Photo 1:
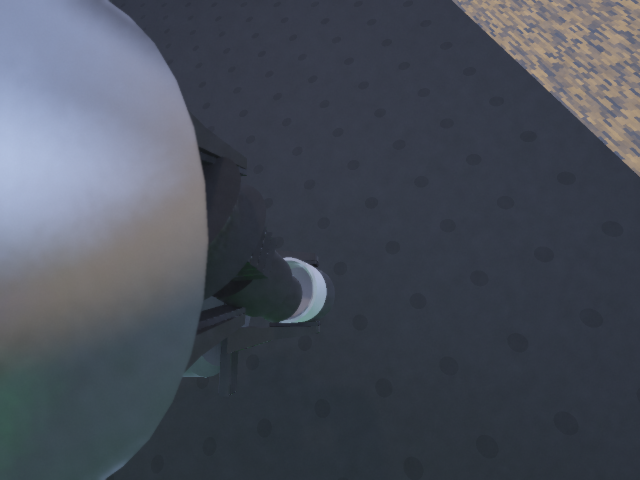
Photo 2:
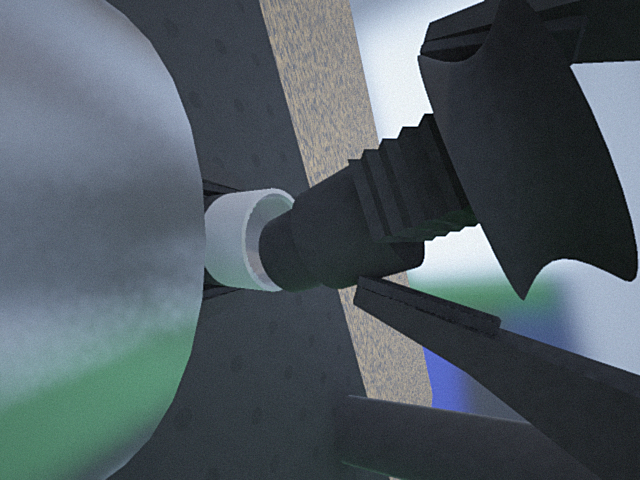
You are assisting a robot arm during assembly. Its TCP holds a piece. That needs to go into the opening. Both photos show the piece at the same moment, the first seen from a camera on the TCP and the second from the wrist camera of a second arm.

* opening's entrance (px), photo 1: (286, 289)
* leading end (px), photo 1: (281, 298)
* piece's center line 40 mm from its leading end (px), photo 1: (220, 252)
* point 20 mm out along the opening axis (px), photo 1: (265, 285)
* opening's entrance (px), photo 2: (278, 239)
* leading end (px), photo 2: (287, 255)
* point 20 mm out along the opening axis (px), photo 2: (342, 239)
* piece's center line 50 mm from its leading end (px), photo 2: (484, 171)
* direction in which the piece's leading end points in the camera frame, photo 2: [-0.76, 0.33, 0.57]
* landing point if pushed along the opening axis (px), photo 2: (277, 255)
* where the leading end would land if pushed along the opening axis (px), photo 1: (284, 299)
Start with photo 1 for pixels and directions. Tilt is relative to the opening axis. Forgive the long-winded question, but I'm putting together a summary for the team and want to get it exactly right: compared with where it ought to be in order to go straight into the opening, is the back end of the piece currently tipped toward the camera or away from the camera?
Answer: Away
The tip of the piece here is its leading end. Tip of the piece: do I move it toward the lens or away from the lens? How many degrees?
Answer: Away from the lens, 11°
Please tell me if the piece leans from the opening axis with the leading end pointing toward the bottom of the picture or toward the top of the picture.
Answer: down
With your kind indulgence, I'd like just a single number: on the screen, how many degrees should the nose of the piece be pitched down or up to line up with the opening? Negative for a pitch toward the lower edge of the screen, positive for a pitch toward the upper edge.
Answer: +17°
